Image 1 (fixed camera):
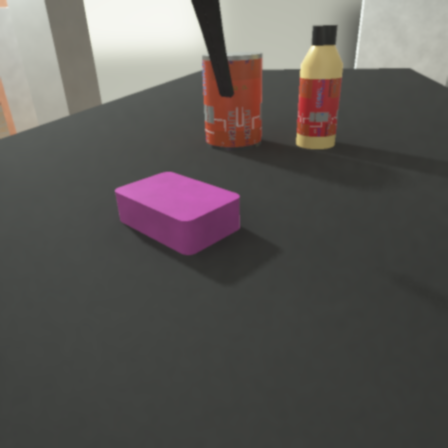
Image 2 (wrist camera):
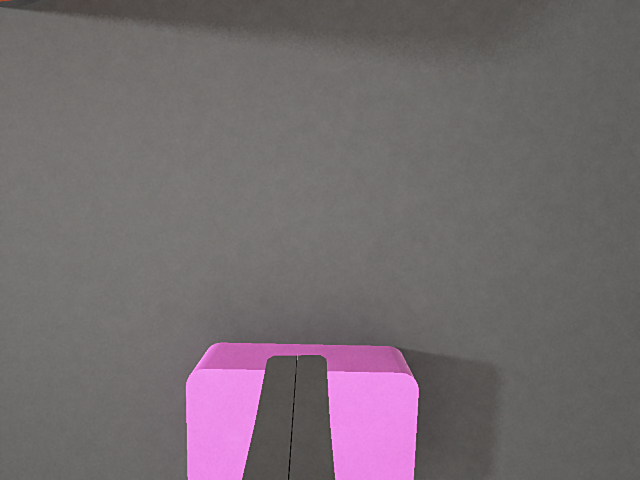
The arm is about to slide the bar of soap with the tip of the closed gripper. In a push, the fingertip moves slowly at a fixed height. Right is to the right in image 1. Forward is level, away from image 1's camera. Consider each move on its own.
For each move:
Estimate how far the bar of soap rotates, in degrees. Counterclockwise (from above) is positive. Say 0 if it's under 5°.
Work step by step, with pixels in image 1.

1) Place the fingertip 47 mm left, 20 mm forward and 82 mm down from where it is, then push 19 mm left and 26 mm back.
Center of mass: (176, 208)
Path: (180, 185) to (155, 197)
Looking along the push, its line passes 41 mm right of the center of mass.
Pushing on the right turns it counterclockwise.
Answer: 19

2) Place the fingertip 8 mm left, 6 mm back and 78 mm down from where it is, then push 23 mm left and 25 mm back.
Center of mass: (176, 208)
Path: (220, 191) to (192, 203)
Looking along the push, its line passes 1 mm right of the center of mass.
That leaves almost no lever to turn it.
Answer: 0
